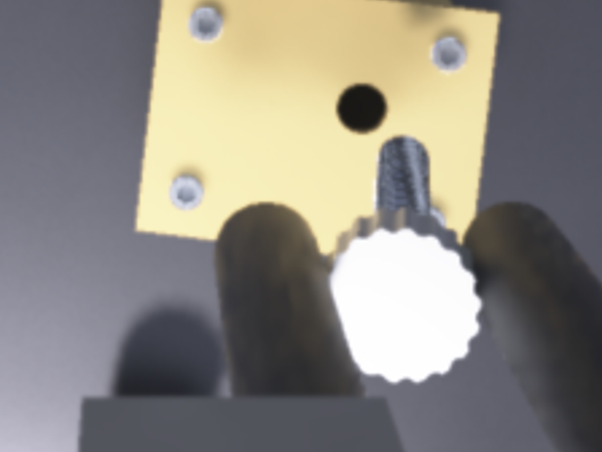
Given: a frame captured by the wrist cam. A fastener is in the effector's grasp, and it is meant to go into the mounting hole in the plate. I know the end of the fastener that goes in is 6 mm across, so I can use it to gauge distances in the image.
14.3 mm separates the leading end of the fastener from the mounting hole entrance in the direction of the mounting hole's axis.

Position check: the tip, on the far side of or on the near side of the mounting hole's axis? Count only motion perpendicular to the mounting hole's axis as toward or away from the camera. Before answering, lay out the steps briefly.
Tip at [403, 158], mounting hole at [362, 108]
Gap along the axis ≈ 14.3 mm
Pushed straight in, it lands at [389, 123]
Its miss has a component of 23.4 px to the far side
Scale that way ≈ 8.24 px/mm
Offset = 23.4 / 8.24 = 2.8 mm
=> far side

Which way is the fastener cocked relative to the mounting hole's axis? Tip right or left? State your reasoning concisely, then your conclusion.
Tip at [403, 158]
30 mm back along its center line: [400, 272]
If it were straight, that would be at [439, 252]
The difference has a component of 43.0 px left
At about 10.5 px/mm, that's 43.0 / 10.5 = 4.1 mm
Its tail end leans asin(4.1 / 30) = 8° that way, so its tip points right
=> right

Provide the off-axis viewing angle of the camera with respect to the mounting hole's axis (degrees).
16
